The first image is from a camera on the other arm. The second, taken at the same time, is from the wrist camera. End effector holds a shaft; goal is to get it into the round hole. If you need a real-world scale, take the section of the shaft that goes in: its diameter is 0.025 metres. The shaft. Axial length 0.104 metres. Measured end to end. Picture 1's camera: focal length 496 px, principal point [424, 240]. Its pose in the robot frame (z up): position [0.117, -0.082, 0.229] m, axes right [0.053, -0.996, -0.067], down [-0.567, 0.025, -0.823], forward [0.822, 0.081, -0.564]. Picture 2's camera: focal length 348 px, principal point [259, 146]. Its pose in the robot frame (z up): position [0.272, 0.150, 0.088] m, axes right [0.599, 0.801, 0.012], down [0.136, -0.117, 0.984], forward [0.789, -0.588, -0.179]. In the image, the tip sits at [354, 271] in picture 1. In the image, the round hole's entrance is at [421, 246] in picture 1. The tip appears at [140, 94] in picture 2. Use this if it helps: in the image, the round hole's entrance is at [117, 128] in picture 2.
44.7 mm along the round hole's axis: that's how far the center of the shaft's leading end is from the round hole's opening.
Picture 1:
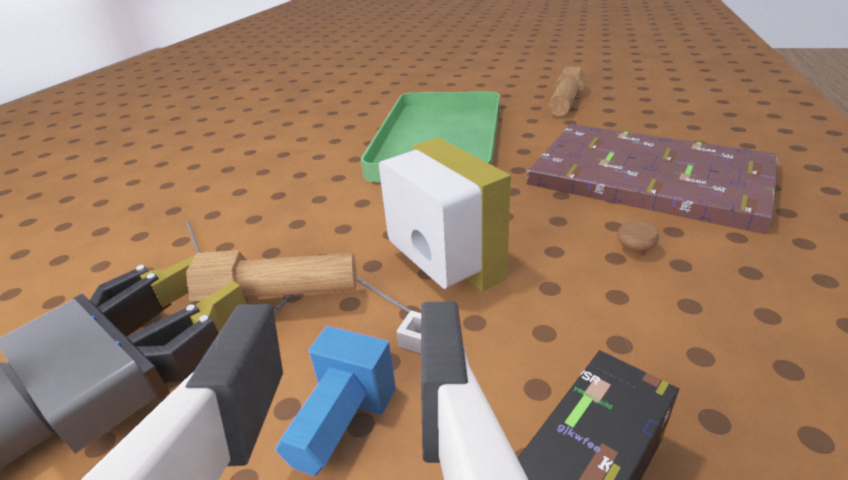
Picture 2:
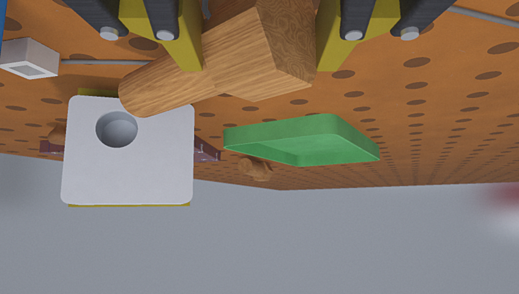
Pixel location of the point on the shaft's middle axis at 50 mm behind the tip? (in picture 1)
[280, 276]

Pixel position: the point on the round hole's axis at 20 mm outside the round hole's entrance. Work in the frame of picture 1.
[395, 257]

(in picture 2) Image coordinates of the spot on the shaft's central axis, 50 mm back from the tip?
[197, 71]

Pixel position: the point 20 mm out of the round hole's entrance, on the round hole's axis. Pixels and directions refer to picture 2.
[113, 120]

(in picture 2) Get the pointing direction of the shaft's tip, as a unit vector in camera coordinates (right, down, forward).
[-0.73, 0.11, 0.68]

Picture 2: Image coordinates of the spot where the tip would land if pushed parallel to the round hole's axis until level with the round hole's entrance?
[142, 116]

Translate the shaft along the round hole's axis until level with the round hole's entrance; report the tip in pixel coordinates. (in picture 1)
[410, 247]

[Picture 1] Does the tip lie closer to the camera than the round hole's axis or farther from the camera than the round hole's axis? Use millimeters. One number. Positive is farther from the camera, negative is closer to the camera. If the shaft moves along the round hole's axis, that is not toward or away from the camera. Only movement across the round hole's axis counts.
+17.7

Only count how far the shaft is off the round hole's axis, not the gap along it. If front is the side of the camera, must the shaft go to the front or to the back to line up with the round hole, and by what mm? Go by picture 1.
To the front, 17.7 mm.

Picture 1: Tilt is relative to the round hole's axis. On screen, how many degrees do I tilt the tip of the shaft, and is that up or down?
19°, up

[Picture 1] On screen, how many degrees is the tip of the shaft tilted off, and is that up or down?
19°, down

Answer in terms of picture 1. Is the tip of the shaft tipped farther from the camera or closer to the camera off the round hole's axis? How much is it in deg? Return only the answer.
Closer, 23°

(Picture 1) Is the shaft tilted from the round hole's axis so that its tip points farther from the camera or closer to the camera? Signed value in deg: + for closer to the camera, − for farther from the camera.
+23

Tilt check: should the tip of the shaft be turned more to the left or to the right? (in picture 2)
right
